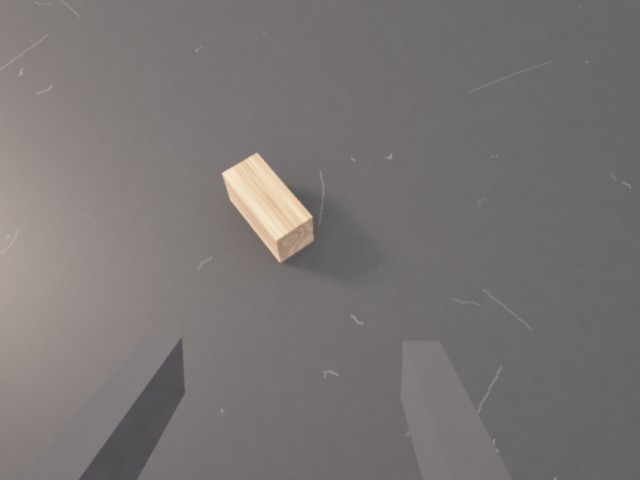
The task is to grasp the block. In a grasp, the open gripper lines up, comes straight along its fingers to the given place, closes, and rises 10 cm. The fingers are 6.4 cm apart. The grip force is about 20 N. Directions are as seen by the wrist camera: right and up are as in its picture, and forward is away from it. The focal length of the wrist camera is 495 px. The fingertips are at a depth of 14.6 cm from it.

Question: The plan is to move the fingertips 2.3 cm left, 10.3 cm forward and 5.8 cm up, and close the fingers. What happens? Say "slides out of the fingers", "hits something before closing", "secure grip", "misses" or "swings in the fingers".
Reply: secure grip

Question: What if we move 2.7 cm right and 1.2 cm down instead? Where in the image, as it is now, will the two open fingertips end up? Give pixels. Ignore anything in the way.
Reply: (276, 403) and (494, 407)
